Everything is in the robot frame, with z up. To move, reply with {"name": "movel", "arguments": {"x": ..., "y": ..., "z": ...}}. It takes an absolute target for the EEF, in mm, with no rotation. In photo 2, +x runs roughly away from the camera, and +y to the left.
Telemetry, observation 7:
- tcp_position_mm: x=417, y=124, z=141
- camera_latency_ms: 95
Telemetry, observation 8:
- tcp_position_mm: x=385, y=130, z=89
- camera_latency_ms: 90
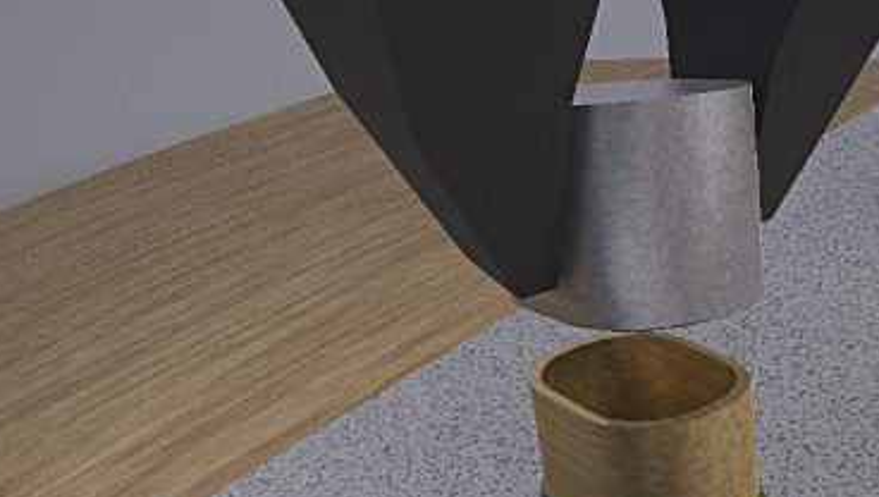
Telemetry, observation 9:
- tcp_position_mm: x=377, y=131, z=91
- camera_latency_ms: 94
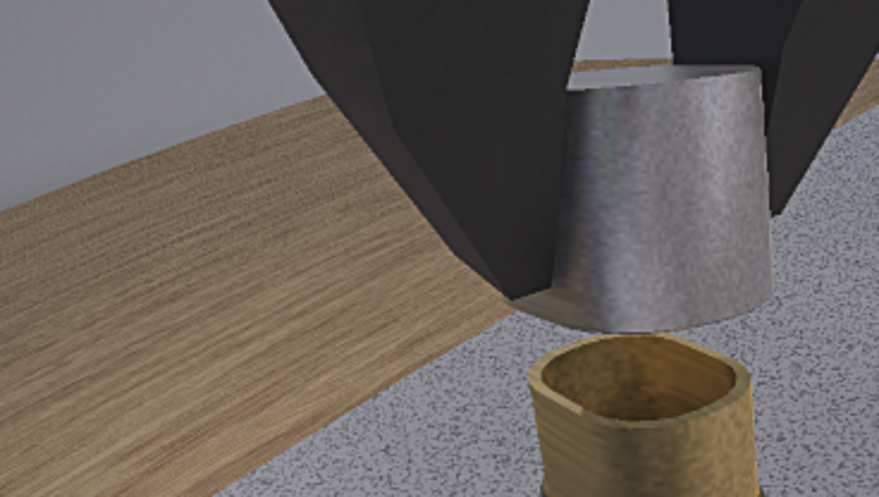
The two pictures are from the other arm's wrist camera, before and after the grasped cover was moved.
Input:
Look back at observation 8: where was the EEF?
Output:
x=385, y=130, z=89
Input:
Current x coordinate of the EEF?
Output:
377
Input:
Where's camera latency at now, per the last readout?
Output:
94 ms
